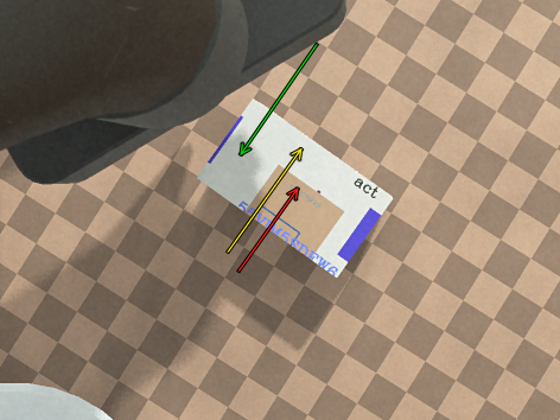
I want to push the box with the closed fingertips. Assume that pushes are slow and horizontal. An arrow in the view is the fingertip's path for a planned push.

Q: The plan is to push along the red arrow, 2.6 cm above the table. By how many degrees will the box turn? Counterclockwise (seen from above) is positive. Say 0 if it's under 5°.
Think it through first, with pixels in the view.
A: The push goes from [238, 271] to [297, 188].
In the view, it goes mostly up.
The center of mass is at [298, 187].
The push's line passes through the center of mass.
Pushing up, through the center of mass, slides it with almost no turn.
Answer: 0
